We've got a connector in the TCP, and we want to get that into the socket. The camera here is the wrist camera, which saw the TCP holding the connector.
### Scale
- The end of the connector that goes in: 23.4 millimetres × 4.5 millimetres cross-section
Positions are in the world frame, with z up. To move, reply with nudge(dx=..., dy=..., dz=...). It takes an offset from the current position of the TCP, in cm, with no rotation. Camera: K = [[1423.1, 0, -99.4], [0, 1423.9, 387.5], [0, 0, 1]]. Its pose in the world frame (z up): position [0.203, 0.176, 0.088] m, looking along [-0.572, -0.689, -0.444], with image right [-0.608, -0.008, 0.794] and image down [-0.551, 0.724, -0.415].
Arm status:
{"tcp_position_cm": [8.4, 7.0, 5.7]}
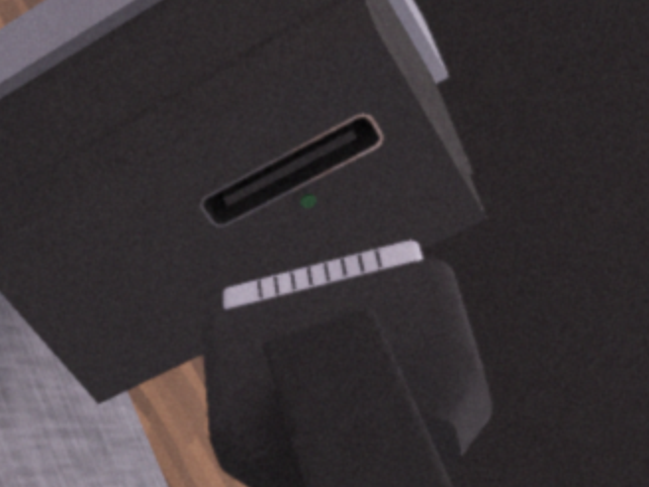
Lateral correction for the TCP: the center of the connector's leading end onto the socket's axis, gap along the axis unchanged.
nudge(dx=0.1, dy=0.0, dz=0.0)
